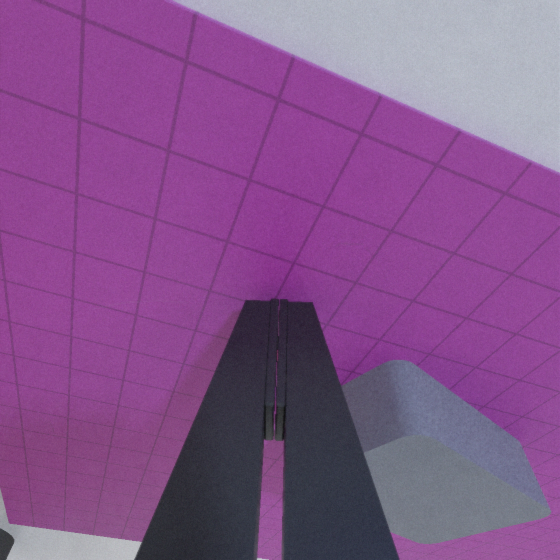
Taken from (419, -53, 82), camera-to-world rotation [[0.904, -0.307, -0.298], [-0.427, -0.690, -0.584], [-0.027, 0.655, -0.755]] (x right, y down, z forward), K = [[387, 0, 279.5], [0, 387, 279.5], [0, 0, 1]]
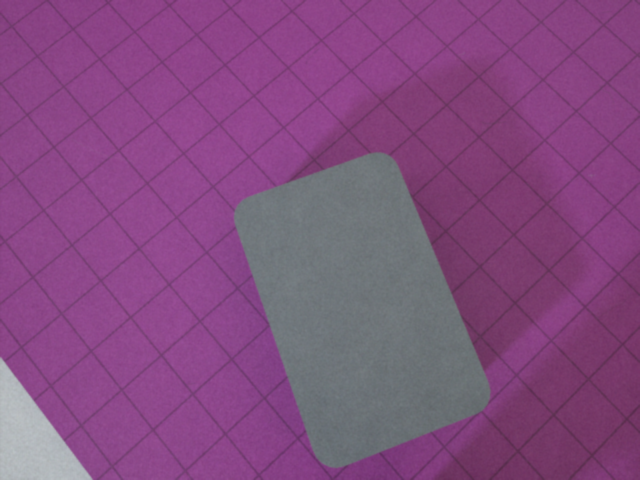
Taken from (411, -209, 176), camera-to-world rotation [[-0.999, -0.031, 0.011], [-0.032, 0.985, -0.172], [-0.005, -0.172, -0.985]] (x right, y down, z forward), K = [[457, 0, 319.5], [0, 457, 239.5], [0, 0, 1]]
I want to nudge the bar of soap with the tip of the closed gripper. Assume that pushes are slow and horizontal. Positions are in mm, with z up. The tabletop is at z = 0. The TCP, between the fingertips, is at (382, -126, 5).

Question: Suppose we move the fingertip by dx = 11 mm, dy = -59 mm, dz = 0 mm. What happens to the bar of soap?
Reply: It slides along with almost no turn.
